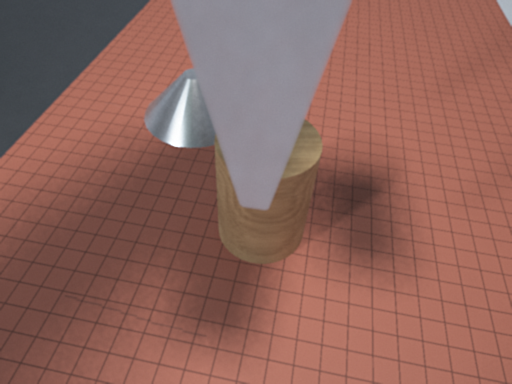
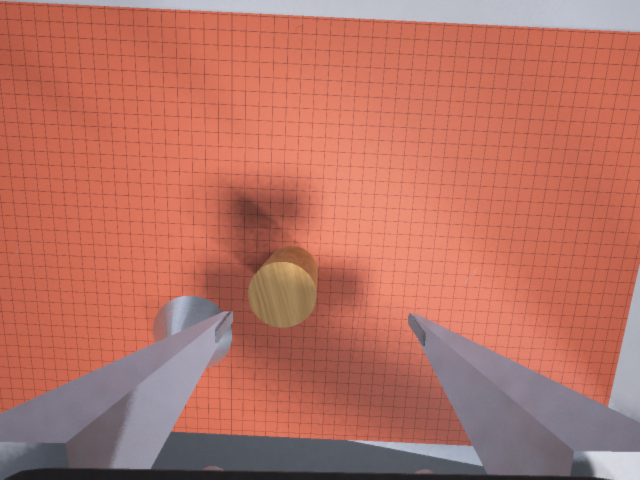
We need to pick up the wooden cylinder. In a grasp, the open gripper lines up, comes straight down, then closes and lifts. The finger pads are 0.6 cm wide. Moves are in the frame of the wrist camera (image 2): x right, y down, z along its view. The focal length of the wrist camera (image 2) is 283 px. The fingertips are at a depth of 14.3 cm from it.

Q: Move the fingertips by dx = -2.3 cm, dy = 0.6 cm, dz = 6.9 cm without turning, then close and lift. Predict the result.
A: It's held firmly, and lifts cleanly.

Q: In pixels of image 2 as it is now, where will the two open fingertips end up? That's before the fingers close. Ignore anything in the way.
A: (230, 299) and (347, 300)

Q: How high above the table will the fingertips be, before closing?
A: 3.5 cm
